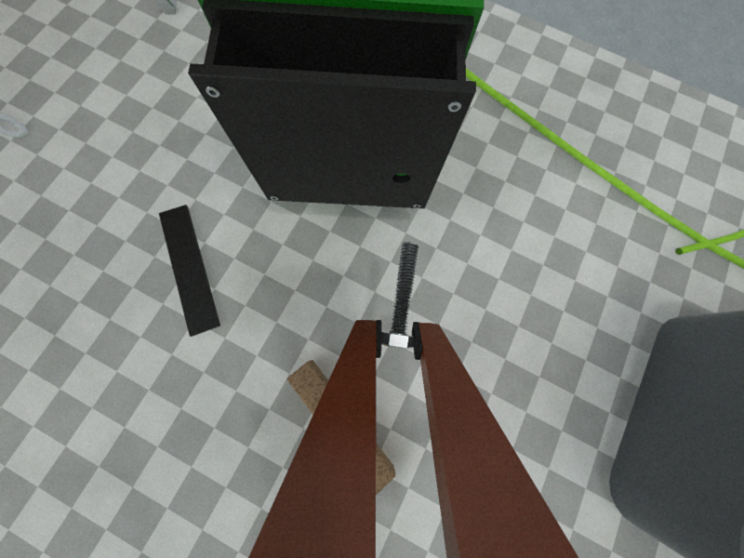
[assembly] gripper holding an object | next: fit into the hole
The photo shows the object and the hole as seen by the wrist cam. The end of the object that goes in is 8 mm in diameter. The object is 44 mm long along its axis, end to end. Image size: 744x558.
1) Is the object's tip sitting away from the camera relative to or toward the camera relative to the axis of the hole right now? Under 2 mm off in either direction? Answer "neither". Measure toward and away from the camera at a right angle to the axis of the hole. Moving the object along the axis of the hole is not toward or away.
toward
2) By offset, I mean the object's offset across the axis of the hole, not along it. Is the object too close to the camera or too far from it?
Too close
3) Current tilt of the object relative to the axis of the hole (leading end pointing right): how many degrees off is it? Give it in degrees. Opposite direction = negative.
+6.6
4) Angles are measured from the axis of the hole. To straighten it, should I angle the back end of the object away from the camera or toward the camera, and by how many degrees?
Toward the camera, 6.7 degrees
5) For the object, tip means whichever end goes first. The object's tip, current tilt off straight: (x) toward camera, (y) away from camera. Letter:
x
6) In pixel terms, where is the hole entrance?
(401, 178)
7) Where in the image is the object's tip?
(410, 243)
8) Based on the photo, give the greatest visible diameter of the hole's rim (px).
18 px
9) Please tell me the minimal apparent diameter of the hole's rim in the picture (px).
10 px
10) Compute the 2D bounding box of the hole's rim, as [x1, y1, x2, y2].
[392, 173, 410, 183]
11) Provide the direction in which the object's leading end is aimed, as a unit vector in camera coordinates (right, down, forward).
[0.15, -0.98, 0.10]
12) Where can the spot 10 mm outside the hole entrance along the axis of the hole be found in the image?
(400, 197)
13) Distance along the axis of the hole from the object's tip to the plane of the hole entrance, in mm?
37.0 mm
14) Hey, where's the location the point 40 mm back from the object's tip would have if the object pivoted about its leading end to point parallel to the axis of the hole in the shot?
(408, 338)
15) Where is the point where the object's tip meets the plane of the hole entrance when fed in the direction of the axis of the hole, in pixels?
(411, 167)
